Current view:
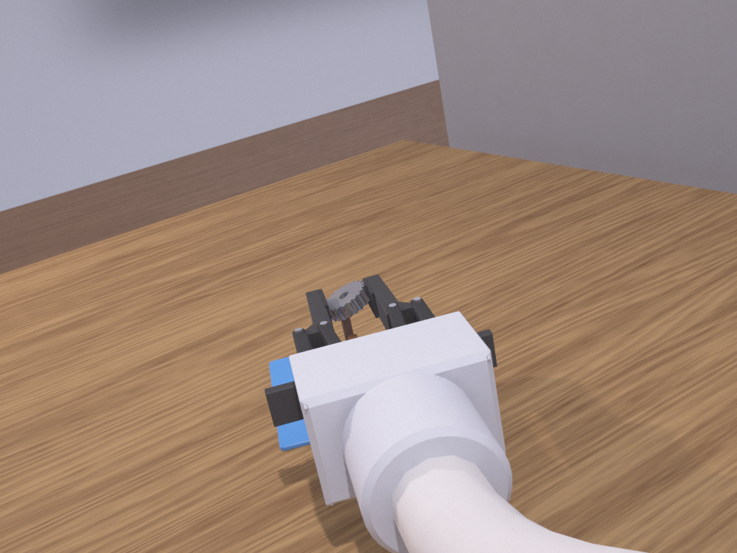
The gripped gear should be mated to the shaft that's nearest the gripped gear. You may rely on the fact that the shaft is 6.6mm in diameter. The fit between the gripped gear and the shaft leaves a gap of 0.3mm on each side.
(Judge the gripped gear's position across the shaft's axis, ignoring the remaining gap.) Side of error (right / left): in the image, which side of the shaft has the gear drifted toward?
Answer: Right
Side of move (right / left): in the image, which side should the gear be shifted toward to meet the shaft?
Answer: Left
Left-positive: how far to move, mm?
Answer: 3.4 mm
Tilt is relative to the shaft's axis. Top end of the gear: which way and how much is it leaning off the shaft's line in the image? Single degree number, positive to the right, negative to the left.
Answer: -20°
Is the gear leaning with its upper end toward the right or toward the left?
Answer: Its upper end is leaning toward the left.
